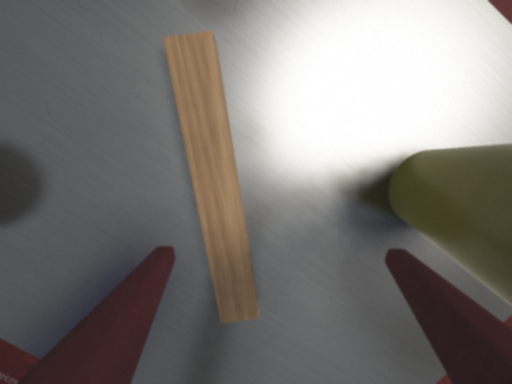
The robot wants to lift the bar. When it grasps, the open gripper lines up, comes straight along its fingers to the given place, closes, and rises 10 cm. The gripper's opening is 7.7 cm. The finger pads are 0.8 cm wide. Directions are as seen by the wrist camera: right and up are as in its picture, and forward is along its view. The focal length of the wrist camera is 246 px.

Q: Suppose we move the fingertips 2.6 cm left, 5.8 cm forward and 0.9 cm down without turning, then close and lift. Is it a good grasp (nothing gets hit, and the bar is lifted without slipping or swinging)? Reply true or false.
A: true
